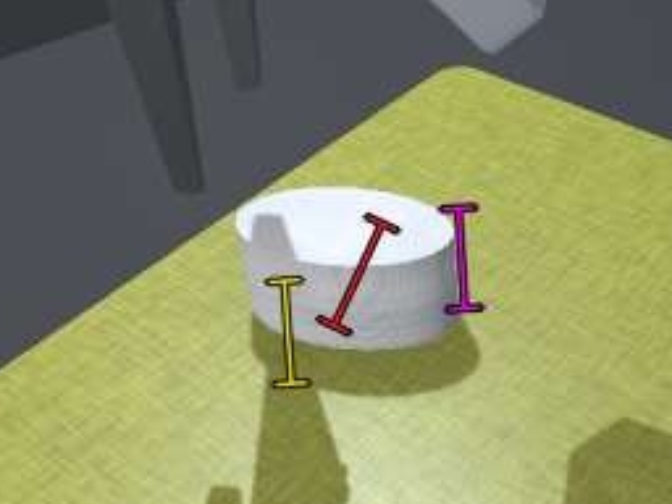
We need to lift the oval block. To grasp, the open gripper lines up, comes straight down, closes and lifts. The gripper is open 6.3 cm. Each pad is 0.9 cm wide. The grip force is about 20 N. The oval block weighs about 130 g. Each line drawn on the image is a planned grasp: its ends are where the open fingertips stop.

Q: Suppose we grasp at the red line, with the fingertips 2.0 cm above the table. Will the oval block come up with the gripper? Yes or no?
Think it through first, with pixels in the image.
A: Open fingertips: (334, 325) and (382, 223)
Way in: clear.
The fingers overlap it by 2.3 cm from their tips.
Width at the pads: 4.7 cm
Once gripped, the pads press on it head-on.
Weight: about 130 g
Center of mass: (349, 267), 0.4 cm horizontally from the middle of where it's gripped
The pads can hold that.
Answer: Yes
